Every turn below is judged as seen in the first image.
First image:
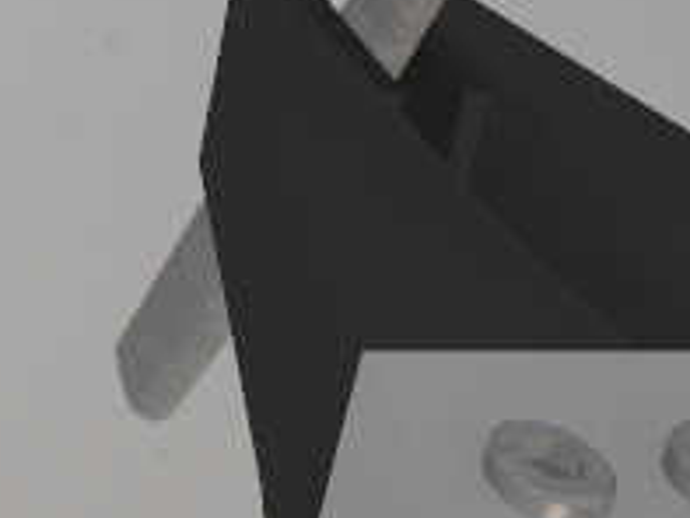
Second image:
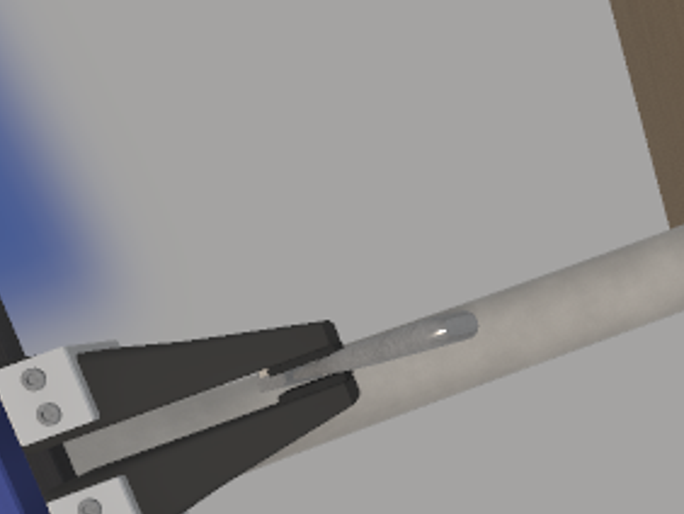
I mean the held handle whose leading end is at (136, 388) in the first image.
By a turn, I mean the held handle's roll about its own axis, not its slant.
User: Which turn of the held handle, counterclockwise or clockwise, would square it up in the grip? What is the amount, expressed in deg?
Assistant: Clockwise, 7 deg
